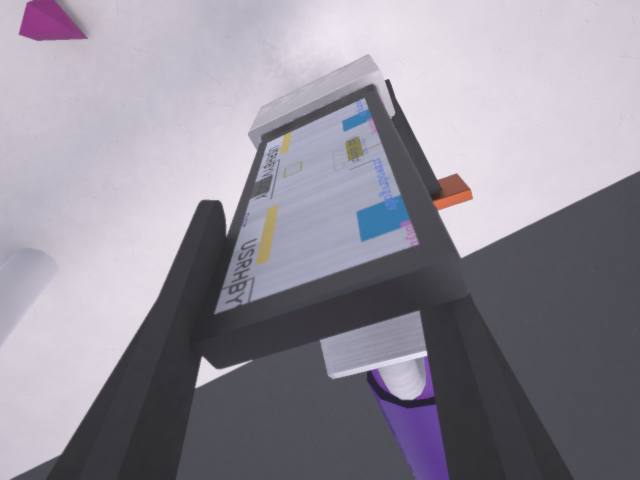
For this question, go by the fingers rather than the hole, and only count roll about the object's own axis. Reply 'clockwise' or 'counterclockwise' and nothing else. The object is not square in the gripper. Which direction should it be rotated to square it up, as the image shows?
clockwise

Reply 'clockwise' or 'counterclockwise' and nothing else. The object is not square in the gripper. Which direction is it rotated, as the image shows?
counterclockwise
